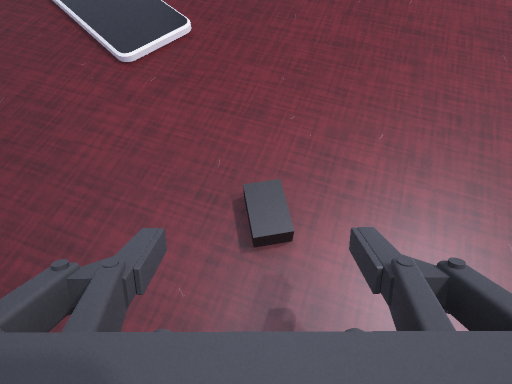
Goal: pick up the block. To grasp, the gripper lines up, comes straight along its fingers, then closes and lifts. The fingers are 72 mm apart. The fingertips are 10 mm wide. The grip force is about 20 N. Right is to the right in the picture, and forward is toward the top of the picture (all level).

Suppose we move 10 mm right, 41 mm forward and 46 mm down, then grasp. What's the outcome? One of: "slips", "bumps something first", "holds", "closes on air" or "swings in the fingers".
holds
